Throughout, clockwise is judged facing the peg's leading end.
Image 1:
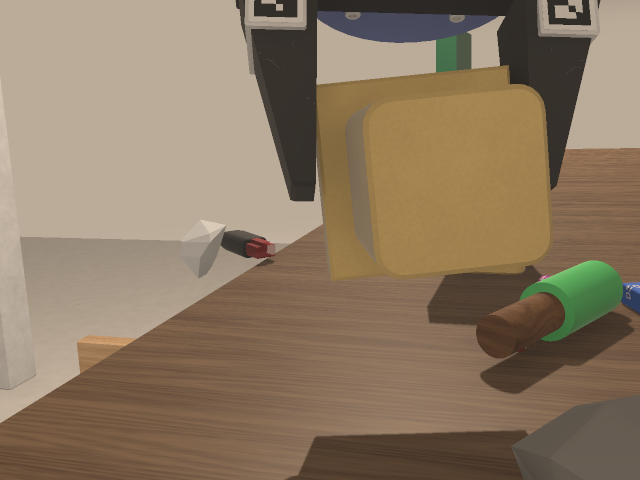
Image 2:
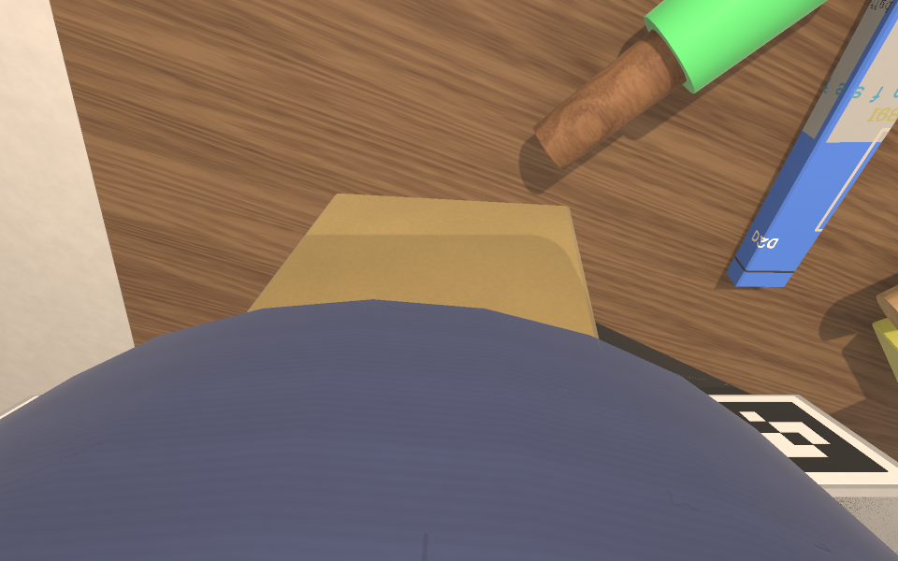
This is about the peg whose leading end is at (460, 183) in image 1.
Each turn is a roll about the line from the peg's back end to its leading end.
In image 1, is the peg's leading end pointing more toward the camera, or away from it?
toward
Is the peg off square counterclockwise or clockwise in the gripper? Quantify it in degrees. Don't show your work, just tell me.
7° counterclockwise
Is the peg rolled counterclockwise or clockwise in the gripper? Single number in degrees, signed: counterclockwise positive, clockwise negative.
7
